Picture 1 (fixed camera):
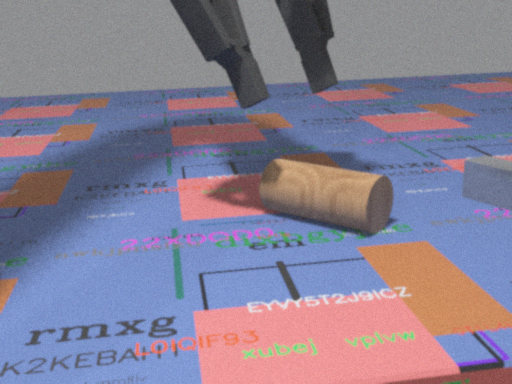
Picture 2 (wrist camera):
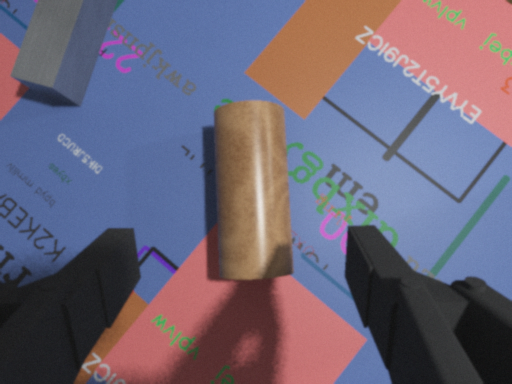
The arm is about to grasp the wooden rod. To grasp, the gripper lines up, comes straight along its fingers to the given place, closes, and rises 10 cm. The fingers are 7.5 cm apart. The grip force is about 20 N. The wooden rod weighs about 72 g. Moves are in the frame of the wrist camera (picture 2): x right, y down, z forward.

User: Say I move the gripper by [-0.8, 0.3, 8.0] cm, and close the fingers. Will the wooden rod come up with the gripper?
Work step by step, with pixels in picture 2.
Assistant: Open fingertips: [169, 235] and [297, 234]
Their height above the table: 1.2 cm
Way in: clear.
The fingers overlap it by 3.5 cm from their tips.
Width at the pads: 4.1 cm
Once gripped, the pads press on it head-on.
Weight: about 72 g
Center of mass: [252, 191]
The pads can hold that.
Answer: Yes

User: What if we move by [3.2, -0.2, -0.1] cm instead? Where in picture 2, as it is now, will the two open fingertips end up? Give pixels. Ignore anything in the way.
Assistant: [225, 248] and [437, 246]

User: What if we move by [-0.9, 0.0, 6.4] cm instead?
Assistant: [159, 233] and [298, 231]

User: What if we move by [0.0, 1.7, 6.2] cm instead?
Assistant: [175, 264] and [316, 263]

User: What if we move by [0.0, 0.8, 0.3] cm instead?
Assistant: [140, 273] and [343, 272]
